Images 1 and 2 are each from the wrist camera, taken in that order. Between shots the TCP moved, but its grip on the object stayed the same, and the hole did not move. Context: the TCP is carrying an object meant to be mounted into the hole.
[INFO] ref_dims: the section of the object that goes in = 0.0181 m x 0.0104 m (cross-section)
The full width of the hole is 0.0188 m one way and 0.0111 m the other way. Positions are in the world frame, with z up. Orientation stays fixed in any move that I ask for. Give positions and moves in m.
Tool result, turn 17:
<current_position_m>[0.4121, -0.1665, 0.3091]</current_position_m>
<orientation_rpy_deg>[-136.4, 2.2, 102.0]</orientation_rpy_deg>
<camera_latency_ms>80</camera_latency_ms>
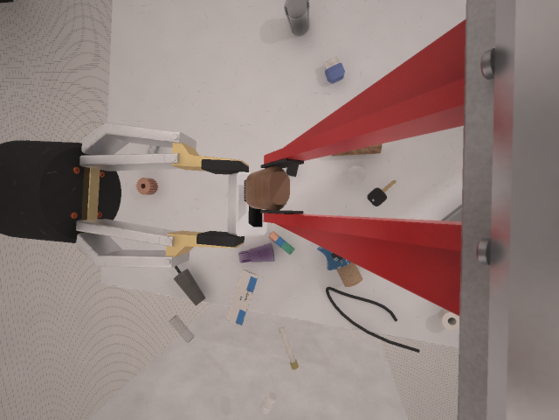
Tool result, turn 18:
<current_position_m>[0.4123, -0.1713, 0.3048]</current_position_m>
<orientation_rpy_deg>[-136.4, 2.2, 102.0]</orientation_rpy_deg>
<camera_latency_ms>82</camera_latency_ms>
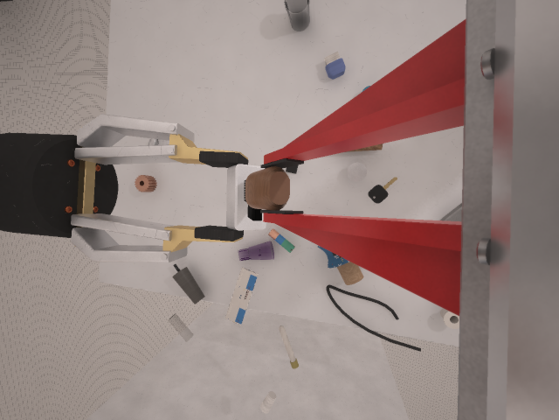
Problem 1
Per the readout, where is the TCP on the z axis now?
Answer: 0.3048
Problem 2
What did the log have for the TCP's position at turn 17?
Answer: [0.4121, -0.1665, 0.3091]
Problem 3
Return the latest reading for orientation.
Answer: [-136.4, 2.2, 102.0]
